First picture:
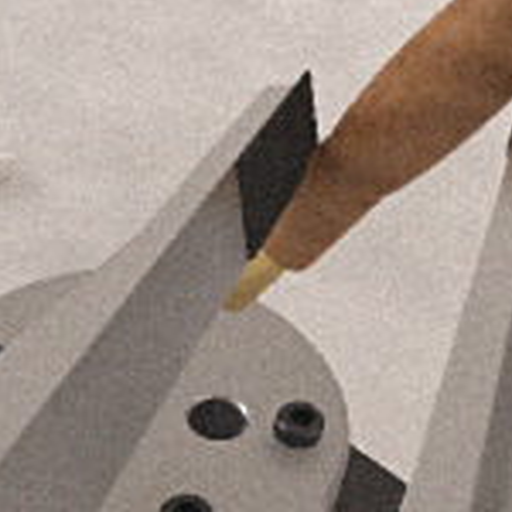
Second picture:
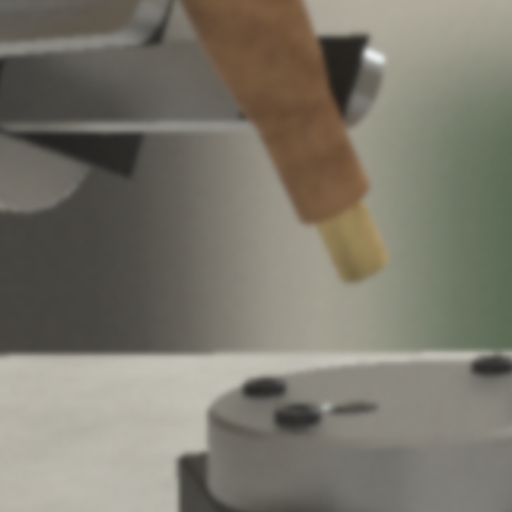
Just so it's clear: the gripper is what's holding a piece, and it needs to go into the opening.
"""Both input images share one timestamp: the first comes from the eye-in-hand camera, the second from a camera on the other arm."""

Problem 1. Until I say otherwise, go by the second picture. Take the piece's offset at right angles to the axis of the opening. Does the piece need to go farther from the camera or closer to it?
Closer to the camera, by 3.3 mm.

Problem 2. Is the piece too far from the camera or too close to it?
Too far from the camera, by 3.3 mm.
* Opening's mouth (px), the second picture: (349, 408)
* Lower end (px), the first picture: (226, 288)
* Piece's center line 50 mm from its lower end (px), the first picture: (490, 41)
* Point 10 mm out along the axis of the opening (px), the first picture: (237, 351)
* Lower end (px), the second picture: (364, 269)
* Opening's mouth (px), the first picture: (217, 416)

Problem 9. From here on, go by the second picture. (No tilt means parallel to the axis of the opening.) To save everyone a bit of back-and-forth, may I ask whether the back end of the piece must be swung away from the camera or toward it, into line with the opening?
Away

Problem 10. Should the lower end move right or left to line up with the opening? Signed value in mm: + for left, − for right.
2.1

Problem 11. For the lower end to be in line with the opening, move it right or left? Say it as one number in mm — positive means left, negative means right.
2.1
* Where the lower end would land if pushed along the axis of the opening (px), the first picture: (188, 415)
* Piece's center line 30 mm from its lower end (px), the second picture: (278, 79)
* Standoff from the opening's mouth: 19.2 mm
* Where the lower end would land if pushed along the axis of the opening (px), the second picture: (364, 402)

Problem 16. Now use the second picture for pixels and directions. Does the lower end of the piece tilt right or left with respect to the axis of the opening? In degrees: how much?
Right, 23°

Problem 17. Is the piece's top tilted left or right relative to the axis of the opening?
Left
